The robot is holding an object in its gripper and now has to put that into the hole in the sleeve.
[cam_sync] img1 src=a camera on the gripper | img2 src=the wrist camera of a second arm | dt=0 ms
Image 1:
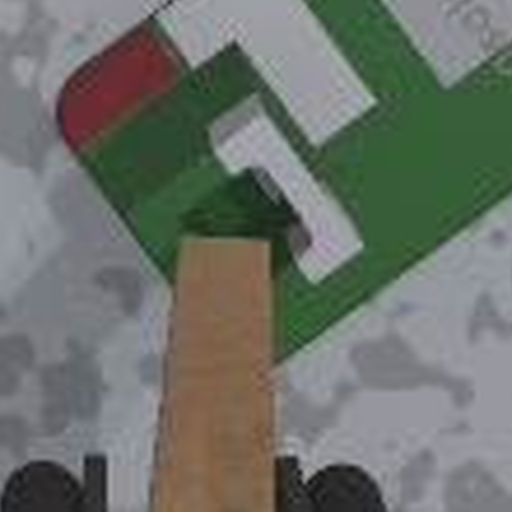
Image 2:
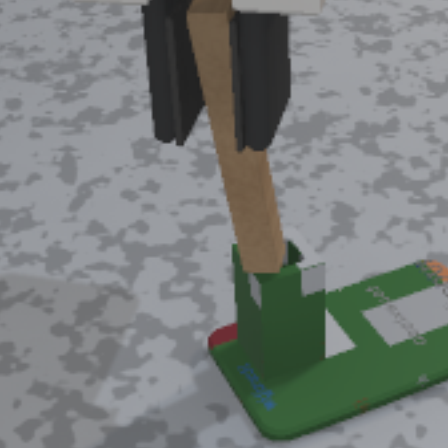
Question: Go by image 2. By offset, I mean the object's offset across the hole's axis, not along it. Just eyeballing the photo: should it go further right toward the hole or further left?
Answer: It should go further right.
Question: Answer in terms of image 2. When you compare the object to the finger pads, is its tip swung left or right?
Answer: Right
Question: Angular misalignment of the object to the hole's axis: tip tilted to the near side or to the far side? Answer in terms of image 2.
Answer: Far side
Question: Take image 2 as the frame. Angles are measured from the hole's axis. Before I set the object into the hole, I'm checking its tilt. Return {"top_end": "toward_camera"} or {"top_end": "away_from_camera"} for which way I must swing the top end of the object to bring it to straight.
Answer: {"top_end": "away_from_camera"}
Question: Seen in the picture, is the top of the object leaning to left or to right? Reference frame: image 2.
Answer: left
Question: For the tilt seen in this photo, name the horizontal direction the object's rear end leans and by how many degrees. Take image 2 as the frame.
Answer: Left, 7°
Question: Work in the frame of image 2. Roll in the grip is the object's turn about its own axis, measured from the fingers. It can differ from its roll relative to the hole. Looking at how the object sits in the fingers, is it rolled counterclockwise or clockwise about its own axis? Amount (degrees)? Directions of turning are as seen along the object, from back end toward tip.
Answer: 0°
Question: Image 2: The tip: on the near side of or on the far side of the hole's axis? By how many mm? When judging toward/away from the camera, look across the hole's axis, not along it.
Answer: 3.3 mm to the near side
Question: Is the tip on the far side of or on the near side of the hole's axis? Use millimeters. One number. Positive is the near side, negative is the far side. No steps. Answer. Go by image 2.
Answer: 3.3
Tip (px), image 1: [223, 281]
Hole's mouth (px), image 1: [246, 233]
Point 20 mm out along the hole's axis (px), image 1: [271, 329]
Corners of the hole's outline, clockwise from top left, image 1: [174, 222], [257, 161], [317, 244], [235, 305]
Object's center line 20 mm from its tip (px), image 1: [217, 409]
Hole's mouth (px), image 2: [277, 254]
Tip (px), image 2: [264, 260]
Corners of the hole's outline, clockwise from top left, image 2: [250, 248], [287, 237], [305, 259], [267, 271]
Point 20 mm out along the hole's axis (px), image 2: [275, 181]
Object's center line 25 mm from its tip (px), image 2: [246, 172]
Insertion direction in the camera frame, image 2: [0.04, 0.89, 0.45]
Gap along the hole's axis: 1.1 mm
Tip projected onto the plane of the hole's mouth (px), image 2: [264, 263]
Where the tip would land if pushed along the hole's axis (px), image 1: [222, 276]
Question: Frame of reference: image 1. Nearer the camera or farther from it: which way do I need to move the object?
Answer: Nearer the camera.
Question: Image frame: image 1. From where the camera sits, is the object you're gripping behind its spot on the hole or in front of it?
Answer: Behind
